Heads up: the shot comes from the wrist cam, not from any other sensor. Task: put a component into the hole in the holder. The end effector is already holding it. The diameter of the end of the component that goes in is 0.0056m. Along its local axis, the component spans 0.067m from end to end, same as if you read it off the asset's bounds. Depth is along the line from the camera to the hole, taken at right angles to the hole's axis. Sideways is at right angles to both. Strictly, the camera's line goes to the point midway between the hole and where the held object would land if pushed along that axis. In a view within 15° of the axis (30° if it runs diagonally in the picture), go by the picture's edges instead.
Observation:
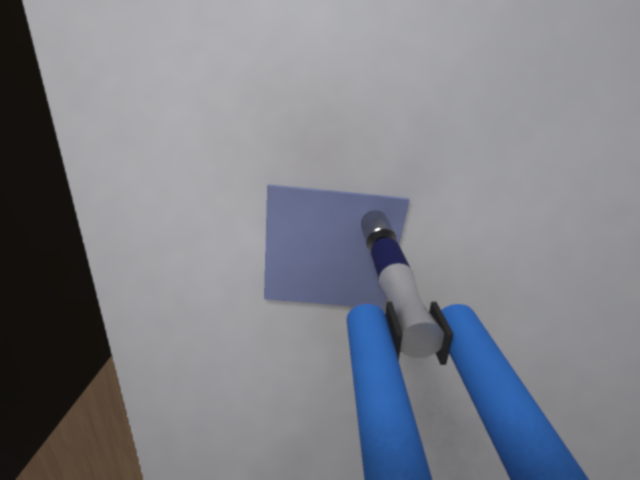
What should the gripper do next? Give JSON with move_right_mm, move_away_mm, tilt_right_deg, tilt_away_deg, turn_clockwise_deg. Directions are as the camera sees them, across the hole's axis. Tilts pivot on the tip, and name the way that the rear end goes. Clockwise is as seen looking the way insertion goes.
{"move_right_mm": 0.0, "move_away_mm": -0.1, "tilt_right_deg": 0, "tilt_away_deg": 0, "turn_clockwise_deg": 0}
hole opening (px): [381, 242]
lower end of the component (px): [382, 242]
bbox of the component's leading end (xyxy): [376, 237, 387, 247]
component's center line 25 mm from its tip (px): [392, 268]
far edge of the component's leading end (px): [383, 247]
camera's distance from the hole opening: 16.0 cm
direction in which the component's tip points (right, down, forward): [0.00, -0.43, 0.90]
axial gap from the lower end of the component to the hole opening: 0.2 mm
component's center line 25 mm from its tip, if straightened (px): [392, 268]
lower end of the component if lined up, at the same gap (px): [382, 242]
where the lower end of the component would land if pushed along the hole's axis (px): [381, 242]
